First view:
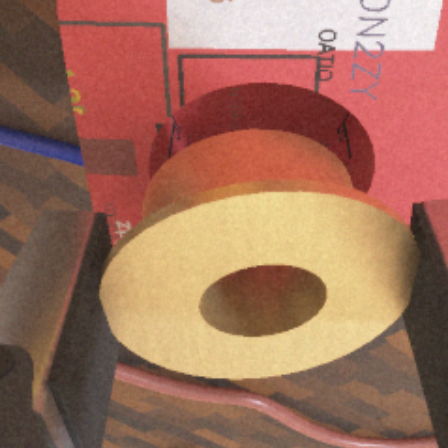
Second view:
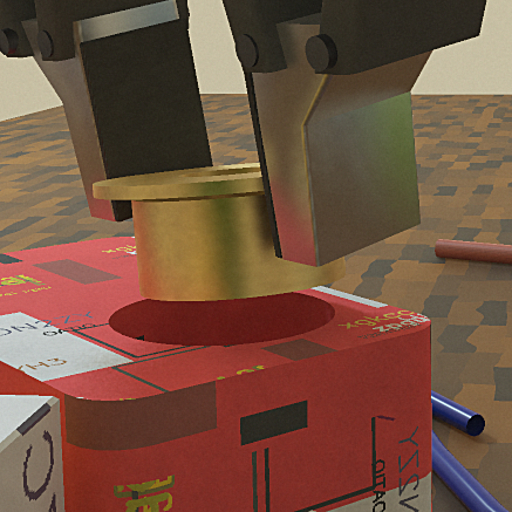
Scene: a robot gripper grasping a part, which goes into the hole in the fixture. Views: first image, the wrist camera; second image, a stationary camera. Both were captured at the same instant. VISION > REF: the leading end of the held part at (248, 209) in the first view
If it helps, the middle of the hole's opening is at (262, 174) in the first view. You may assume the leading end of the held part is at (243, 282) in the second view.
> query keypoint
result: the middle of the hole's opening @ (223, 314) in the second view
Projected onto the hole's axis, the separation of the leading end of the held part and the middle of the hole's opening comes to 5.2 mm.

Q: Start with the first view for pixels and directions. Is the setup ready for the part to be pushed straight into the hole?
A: No. Swing the part's back end 6° to the left, pivoting on its leading end. Move the part 2.2 mm to the right and 2.7 mm toward the viewer. Then slide it straight in.
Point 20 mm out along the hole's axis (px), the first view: (264, 273)
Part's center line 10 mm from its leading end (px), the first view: (256, 258)
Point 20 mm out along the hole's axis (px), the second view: (219, 192)
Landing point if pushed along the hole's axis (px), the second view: (244, 314)
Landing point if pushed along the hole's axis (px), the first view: (248, 186)
